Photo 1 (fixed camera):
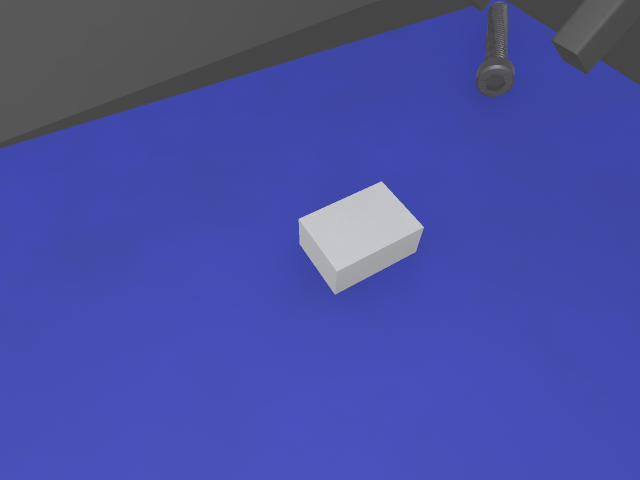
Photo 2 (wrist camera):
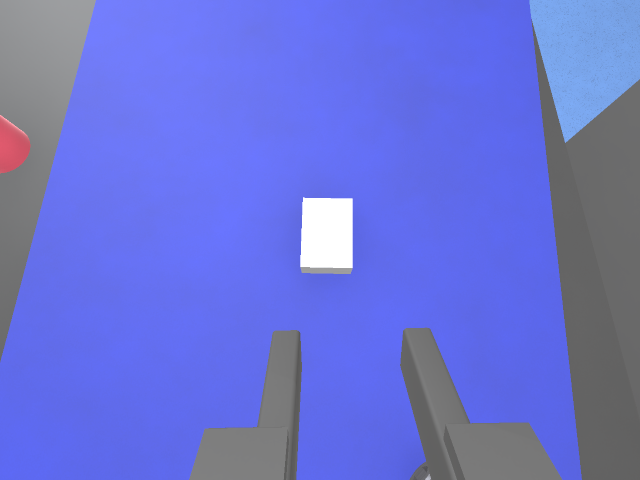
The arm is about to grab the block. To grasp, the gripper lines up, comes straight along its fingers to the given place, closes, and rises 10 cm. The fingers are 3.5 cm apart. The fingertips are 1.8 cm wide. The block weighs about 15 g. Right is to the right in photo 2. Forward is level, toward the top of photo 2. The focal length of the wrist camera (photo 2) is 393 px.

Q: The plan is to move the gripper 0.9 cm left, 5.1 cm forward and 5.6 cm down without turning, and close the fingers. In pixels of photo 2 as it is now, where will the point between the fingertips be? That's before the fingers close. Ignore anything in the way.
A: (323, 248)

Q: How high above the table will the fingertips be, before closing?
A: 1.6 cm

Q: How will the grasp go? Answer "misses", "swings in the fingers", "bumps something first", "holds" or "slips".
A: holds
